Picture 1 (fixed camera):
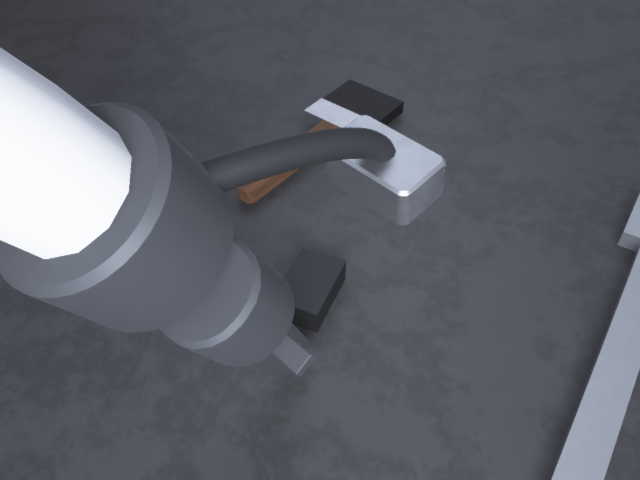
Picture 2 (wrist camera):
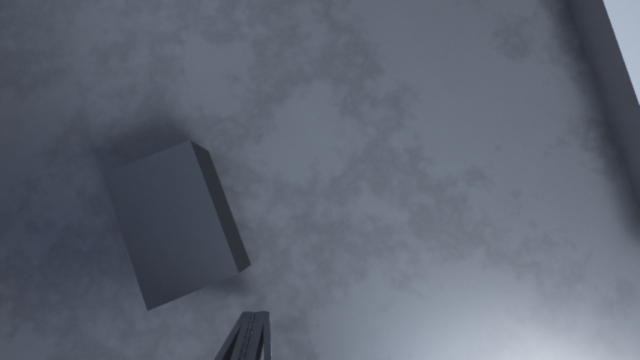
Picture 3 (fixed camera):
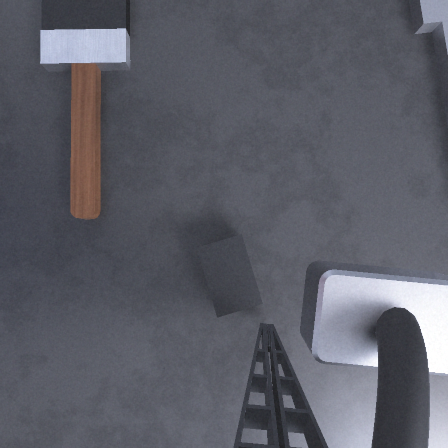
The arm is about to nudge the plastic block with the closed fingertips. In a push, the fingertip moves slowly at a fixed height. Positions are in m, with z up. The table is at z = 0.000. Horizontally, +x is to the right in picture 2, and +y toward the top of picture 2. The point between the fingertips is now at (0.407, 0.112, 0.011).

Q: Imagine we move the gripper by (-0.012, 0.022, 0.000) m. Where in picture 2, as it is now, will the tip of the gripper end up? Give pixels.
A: (227, 255)

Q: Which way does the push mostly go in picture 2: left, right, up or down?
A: up

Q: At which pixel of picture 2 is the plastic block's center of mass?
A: (181, 222)

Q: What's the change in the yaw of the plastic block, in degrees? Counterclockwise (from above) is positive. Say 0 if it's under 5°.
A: 6

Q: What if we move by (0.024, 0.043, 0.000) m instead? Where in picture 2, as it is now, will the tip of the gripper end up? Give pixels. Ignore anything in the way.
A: (321, 199)

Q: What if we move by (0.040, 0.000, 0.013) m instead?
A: (371, 329)

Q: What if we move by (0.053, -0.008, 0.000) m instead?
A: (402, 339)

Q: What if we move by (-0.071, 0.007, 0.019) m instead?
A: (18, 312)

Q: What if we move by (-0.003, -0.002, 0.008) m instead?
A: (243, 331)
